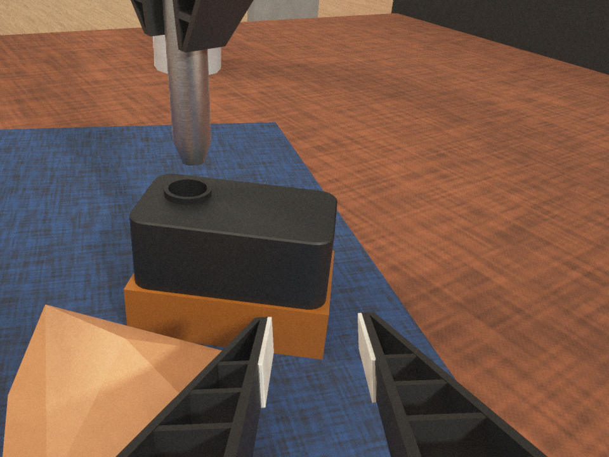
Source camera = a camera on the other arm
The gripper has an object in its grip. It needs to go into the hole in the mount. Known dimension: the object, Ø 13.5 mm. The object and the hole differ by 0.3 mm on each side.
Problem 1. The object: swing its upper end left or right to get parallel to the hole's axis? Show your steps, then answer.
Bottom at [193, 161]
30 mm back along its center line: [188, 77]
If it were straight, that would be at [192, 79]
The difference has a component of 3.5 px left
At about 3.04 px/mm, that's 3.5 / 3.04 = 1.2 mm
Its upper end leans asin(1.2 / 30) = 2° that way, so its bottom points right
So: right

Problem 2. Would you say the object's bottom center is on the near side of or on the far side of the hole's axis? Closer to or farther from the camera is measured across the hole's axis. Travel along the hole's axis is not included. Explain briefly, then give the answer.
Bottom at [193, 161], hole at [187, 187]
Gap along the axis ≈ 9.4 mm
Pushed straight in, it lands at [193, 184]
Its miss has a component of 3.2 px to the far side
Scale that way ≈ 1.23 px/mm
Offset = 3.2 / 1.23 = 2.6 mm
So: far side

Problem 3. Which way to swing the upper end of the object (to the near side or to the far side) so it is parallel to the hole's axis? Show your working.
Bottom at [193, 161]
30 mm back along its center line: [188, 77]
If it were straight, that would be at [192, 79]
The difference has a component of 1.4 px to the far side
At about 0.88 px/mm, that's 1.4 / 0.88 = 1.6 mm
Its upper end leans asin(1.6 / 30) = 3° that way, so its bottom points to the near side
So: near side

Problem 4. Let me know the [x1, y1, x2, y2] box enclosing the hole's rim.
[168, 179, 207, 196]

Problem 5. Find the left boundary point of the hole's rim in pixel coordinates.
[168, 187]

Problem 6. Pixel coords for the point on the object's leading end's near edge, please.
[193, 165]

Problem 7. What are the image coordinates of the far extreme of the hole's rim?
[187, 179]

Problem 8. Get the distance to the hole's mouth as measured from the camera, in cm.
21.4 cm

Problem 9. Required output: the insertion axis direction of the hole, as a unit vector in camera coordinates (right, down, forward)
[-0.08, 0.85, 0.51]

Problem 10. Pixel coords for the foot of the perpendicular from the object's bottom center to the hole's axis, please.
[187, 164]

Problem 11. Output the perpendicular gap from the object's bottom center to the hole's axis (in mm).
3.4 mm
